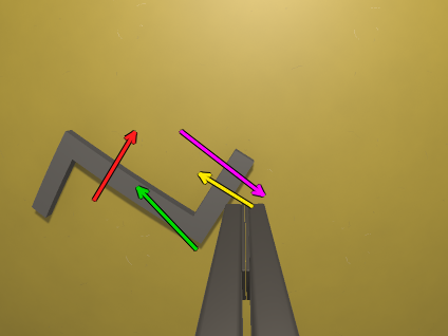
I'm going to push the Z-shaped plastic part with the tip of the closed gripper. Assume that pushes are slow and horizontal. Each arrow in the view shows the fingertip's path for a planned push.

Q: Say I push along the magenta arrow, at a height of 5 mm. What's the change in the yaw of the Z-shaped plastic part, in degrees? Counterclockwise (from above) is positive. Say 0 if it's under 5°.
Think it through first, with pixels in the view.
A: The push goes from (181, 131) to (262, 194).
In the view, it goes mostly right.
The center of mass is at (132, 186).
The push's line passes above the center of mass.
Pushing right, above the center of mass, turns it clockwise.
Answer: -16
